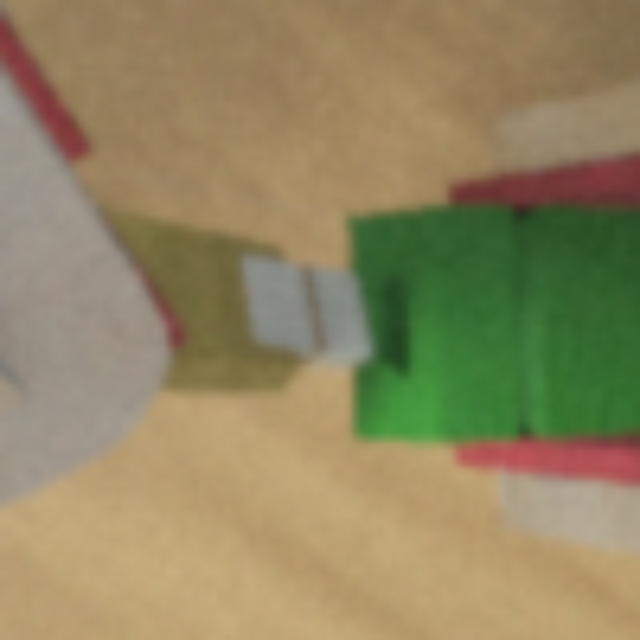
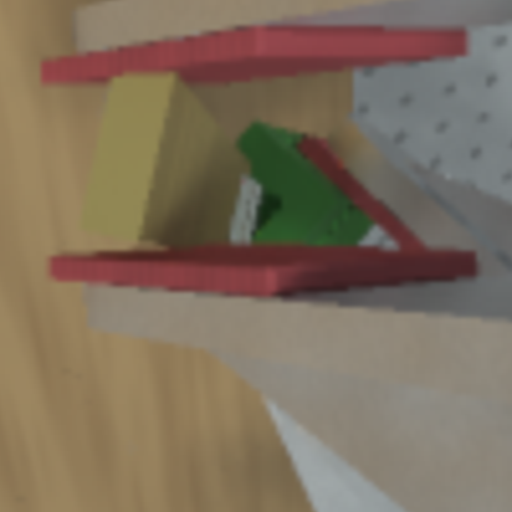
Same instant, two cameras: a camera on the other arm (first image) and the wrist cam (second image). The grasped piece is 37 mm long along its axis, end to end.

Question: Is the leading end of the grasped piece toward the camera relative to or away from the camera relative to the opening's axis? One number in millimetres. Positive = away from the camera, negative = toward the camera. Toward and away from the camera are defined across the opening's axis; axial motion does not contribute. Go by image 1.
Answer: 0
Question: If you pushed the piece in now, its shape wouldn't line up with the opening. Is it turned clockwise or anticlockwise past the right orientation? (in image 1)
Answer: It's turned anticlockwise past it.
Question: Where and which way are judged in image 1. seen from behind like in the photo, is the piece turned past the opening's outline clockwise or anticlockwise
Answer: anticlockwise
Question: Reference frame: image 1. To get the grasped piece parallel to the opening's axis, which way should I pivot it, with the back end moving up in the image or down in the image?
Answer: Down
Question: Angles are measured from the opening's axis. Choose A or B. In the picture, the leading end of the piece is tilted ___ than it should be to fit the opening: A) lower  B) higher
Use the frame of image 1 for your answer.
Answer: A
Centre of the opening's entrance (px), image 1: [391, 326]
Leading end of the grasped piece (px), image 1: [351, 328]
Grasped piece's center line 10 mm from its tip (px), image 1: [202, 310]
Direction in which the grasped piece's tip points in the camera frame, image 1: [0.82, 0.11, 0.57]
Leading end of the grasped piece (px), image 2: [237, 214]
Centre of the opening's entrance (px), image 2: [247, 214]
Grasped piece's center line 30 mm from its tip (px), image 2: [151, 165]
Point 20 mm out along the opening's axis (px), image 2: [175, 207]
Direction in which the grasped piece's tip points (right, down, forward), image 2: [0.24, 0.17, 0.96]
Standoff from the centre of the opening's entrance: 3 mm
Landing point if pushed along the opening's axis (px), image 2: [247, 215]
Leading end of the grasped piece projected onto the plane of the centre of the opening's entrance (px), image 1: [392, 327]
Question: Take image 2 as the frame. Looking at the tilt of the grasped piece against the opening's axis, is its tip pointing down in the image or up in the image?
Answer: Down
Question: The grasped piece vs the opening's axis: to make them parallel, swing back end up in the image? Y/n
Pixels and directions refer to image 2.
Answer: No
